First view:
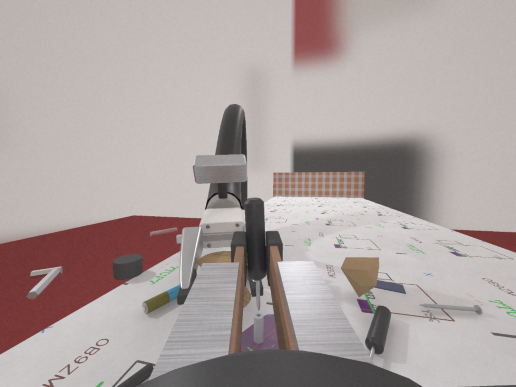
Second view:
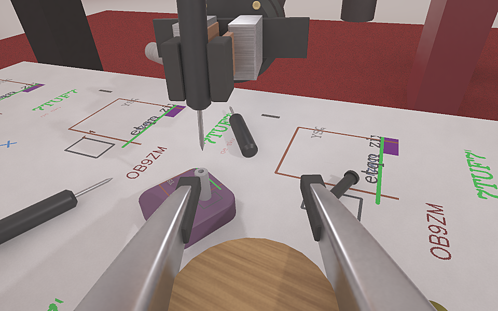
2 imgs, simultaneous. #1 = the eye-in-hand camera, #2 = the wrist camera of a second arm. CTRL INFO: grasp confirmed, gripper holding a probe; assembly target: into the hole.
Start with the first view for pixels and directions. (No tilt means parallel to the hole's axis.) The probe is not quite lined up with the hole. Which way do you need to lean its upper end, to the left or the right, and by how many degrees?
To the right, 2°

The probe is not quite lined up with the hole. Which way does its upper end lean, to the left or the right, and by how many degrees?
To the left, 2°

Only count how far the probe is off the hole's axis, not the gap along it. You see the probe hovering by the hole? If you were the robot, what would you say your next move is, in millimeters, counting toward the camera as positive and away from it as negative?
-6.6 mm

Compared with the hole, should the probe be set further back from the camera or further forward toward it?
Further back

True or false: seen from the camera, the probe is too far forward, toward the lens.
True

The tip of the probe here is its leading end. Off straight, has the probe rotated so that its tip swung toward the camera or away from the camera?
Away from the camera

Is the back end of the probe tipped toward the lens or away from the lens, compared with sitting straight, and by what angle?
Toward the lens, 5°

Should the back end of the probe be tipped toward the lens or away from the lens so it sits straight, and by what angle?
Away from the lens, 5°
